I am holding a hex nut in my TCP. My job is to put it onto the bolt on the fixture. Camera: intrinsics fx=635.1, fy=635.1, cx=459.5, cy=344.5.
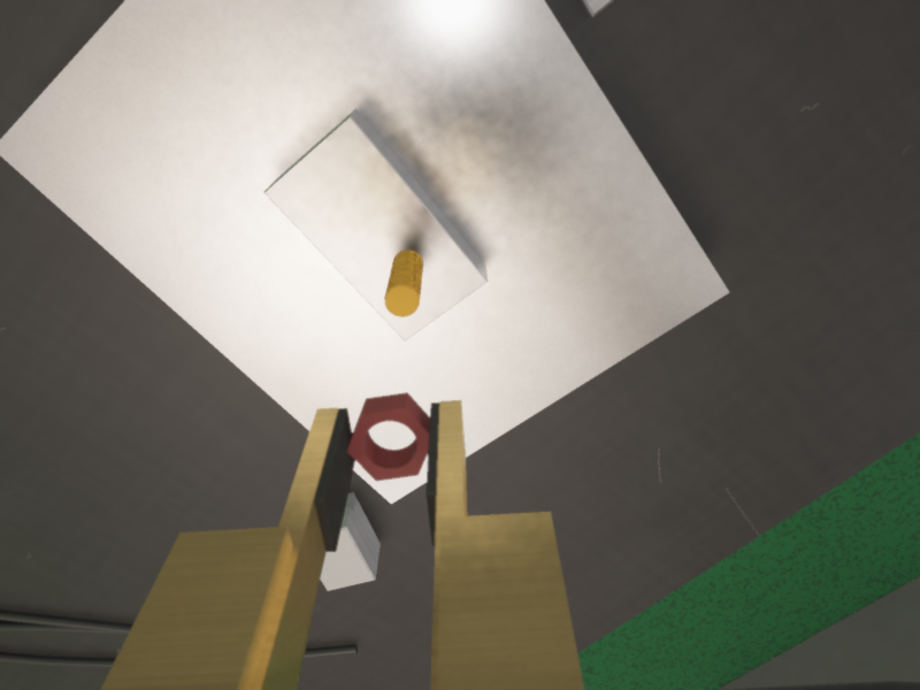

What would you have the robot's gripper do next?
Swing the hex nut's rear end 10° away from the viewer, pivoting on its leading end. Move the hex nut 2 mm to the left and 8 mm toward the viewer. Then slide it straight on.
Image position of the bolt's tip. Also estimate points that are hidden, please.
[401, 302]
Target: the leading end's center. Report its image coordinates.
[393, 427]
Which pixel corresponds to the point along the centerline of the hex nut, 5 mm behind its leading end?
[391, 440]
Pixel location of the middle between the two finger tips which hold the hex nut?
[392, 429]
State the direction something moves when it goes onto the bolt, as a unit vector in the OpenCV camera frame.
[-0.01, -0.48, 0.87]
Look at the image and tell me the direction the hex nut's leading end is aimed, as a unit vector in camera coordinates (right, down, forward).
[-0.02, -0.33, 0.94]
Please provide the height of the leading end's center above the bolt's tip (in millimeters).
35 mm
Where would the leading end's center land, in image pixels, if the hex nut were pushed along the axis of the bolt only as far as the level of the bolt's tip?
[406, 333]
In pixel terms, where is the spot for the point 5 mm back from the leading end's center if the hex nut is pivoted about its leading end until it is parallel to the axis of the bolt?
[391, 444]
